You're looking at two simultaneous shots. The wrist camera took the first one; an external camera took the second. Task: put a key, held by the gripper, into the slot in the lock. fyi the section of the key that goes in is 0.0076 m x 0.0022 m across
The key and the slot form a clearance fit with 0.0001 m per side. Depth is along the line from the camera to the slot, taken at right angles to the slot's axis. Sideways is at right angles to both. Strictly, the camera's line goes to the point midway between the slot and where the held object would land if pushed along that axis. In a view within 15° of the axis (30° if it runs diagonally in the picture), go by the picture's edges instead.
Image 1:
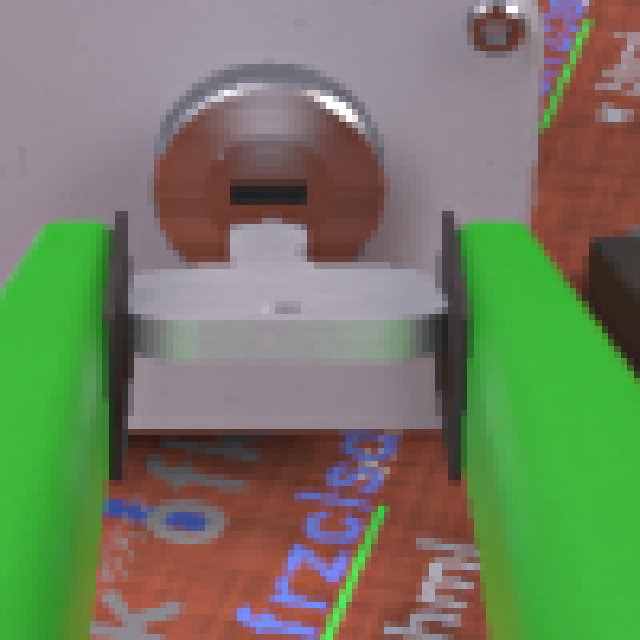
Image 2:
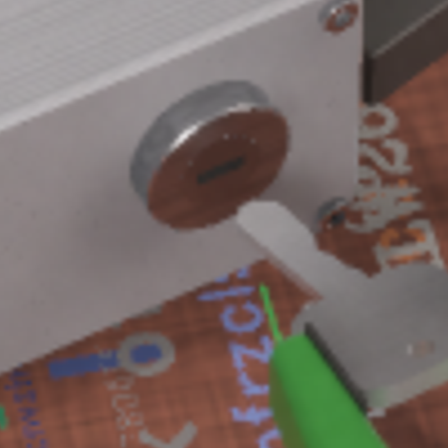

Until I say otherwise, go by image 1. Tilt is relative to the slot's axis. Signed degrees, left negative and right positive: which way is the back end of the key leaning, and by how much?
+2°

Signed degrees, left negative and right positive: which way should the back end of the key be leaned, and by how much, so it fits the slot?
-2°

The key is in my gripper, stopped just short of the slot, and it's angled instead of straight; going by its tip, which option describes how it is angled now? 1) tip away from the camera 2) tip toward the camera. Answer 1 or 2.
1
